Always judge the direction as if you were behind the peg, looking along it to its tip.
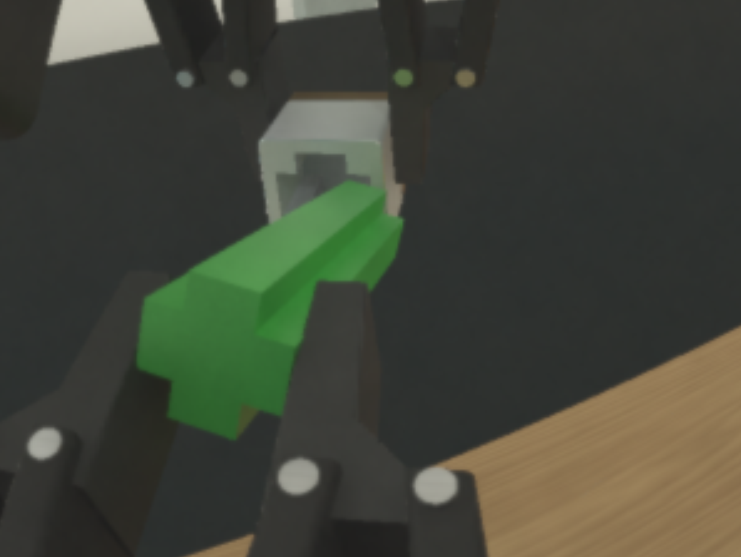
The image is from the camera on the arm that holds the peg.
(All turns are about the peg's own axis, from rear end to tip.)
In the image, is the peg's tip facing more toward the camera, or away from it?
Away
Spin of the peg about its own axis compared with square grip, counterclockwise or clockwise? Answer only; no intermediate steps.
Clockwise
